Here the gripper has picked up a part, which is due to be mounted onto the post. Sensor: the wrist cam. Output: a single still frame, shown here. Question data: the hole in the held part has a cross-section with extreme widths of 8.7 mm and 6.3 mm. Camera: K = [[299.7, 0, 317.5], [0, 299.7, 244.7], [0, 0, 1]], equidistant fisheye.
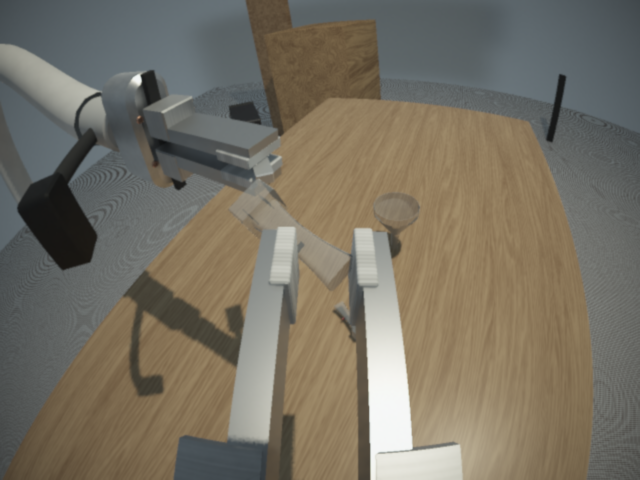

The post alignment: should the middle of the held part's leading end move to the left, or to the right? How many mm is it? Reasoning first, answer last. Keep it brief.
Leading end at (251, 203), post at (265, 179)
Gap along the axis ≈ 14.2 mm
Pushed straight on, it lands at (246, 184)
Its miss has a component of 20.0 px to the left
Scale that way ≈ 2.23 px/mm
Offset = 20.0 / 2.23 = 9.0 mm
Answer: 9.0 mm right
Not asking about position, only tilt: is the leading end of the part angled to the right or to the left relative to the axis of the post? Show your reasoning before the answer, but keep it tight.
Leading end at (251, 203)
50 mm back along its center line: (341, 273)
If it were straight, that would be at (280, 304)
The difference has a component of 68.8 px to the right
At about 3.23 px/mm, that's 68.8 / 3.23 = 21.3 mm
Its back end leans asin(21.3 / 50) = 25° that way, so its leading end points to the left
Answer: Left
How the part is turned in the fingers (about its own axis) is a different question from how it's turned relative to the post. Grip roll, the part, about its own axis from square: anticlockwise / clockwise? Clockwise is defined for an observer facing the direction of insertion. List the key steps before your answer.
Across its leading end, its midline runs from (236, 218) to (265, 188)
Square in the fingers, that would run from (233, 213) to (267, 193)
So it's rolled about 24° anticlockwise
Answer: Anticlockwise
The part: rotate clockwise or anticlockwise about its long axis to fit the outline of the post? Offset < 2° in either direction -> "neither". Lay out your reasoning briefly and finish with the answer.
Across its leading end, its midline runs from (236, 218) to (265, 188)
Matched to the post, that would run from (233, 213) to (267, 193)
So it's rolled about 23° anticlockwise
Answer: Clockwise
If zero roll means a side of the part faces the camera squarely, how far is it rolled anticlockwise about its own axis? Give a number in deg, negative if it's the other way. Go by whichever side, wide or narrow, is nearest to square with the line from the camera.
-8
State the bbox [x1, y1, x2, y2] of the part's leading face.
[227, 177, 272, 227]
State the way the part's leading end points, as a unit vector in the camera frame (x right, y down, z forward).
[-0.70, -0.52, 0.49]
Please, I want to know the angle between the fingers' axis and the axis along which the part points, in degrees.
46
